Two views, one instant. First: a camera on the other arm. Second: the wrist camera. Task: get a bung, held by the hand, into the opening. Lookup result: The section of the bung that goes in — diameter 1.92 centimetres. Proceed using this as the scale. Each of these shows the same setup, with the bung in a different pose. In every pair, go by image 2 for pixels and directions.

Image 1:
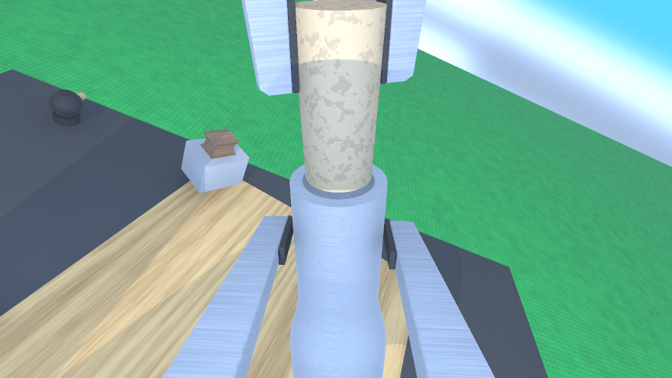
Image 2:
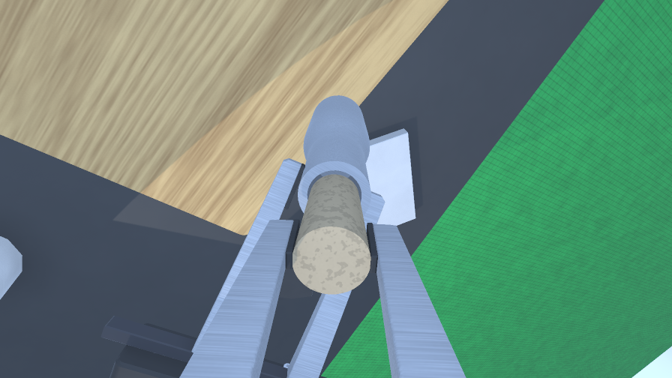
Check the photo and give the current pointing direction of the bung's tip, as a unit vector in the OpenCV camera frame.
[0.01, -0.37, 0.93]

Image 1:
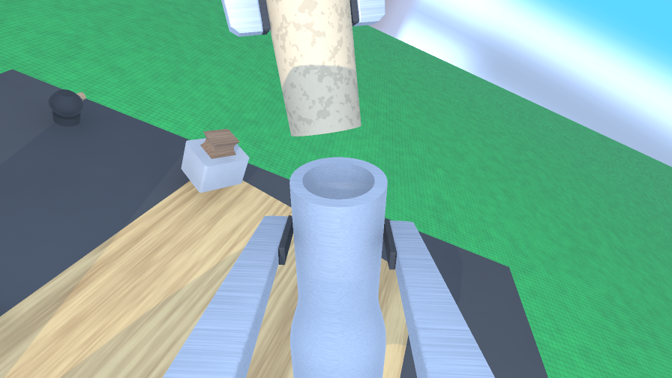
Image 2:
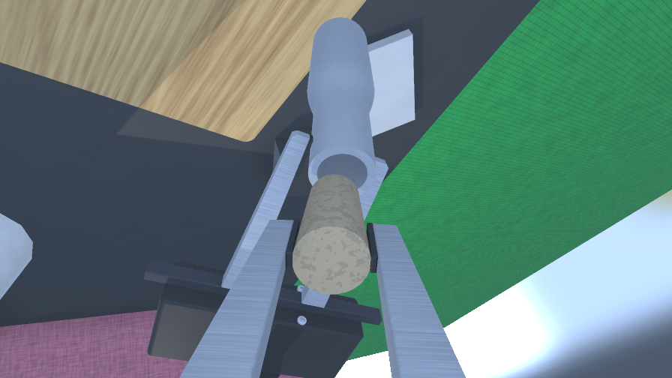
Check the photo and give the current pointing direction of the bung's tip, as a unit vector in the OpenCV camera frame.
[0.01, -0.37, 0.93]

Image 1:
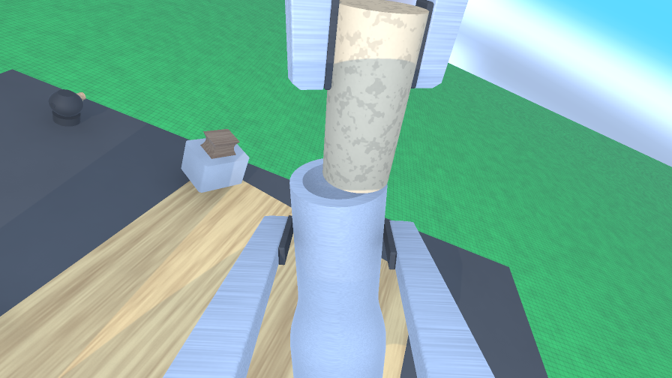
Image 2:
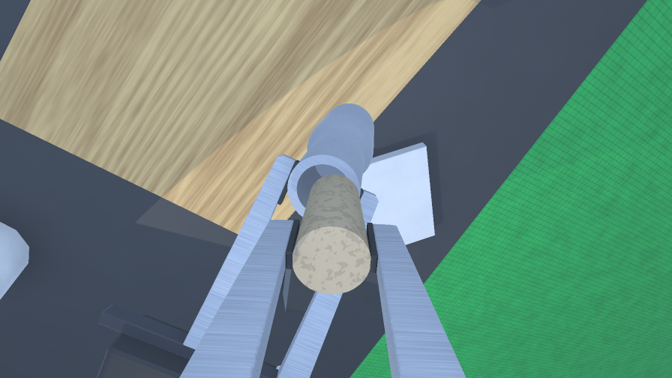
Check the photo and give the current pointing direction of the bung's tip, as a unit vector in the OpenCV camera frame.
[0.01, -0.37, 0.93]
